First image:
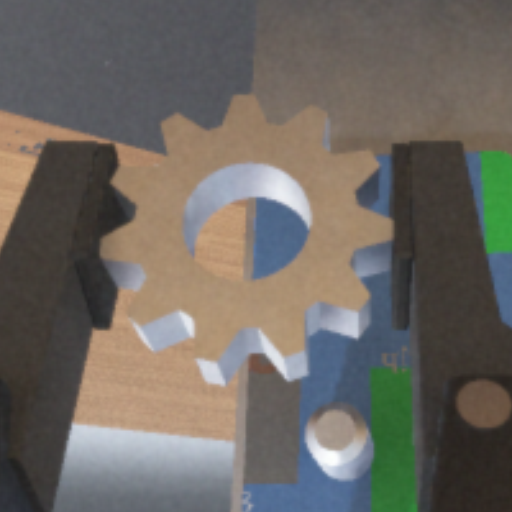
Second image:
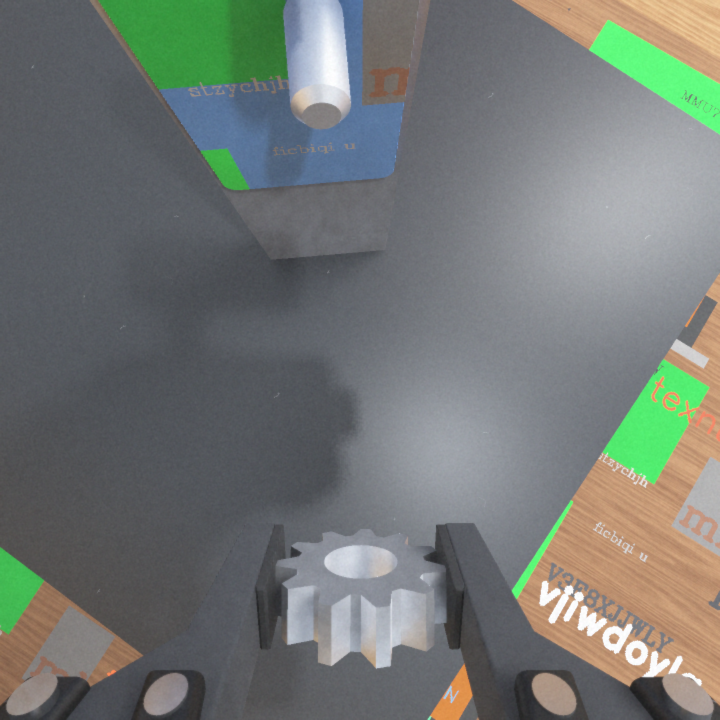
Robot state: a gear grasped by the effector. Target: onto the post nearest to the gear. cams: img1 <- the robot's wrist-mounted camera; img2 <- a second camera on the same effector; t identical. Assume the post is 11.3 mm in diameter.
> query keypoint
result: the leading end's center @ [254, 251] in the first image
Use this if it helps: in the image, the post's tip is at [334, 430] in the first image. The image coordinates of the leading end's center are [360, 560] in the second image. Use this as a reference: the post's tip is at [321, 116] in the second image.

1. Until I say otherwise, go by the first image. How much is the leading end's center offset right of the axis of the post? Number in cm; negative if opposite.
-0.02
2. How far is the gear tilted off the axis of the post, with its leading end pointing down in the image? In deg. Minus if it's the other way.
1
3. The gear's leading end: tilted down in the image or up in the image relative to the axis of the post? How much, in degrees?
down, 1°
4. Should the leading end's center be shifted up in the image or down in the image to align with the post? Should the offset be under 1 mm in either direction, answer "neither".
down
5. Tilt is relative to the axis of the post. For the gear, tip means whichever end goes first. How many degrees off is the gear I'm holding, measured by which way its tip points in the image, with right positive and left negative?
-5°
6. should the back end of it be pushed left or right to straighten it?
left
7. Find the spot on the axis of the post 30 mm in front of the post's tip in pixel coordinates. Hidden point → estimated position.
[314, 392]
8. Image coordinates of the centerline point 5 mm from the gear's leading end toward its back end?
[249, 233]
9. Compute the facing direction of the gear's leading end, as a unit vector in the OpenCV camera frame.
[0.00, 0.46, 0.89]
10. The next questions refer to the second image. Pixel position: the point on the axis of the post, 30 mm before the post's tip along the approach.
[334, 273]
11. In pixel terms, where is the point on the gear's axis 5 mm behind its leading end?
[360, 588]
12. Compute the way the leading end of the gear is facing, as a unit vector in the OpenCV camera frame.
[0.00, -1.00, 0.04]
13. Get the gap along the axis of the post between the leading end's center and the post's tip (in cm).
8.23 cm
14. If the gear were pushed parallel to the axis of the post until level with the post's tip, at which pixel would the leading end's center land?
[324, 128]
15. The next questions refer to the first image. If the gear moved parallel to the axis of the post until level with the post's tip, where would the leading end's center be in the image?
[333, 412]
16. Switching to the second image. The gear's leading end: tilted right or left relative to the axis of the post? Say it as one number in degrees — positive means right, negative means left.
5
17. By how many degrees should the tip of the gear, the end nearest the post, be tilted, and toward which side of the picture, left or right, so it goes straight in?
5° to the left
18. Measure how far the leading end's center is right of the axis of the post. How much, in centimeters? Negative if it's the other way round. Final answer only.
0.03
